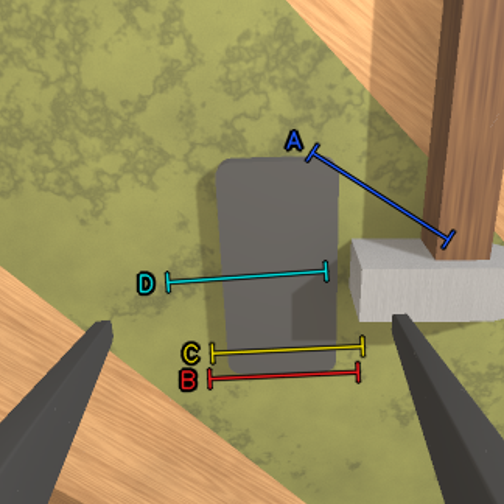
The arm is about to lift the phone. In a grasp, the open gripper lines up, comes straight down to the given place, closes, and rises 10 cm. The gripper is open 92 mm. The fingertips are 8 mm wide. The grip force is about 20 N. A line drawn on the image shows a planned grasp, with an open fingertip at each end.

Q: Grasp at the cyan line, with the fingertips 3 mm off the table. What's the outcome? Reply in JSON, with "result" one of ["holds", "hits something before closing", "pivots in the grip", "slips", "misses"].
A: {"result": "hits something before closing"}
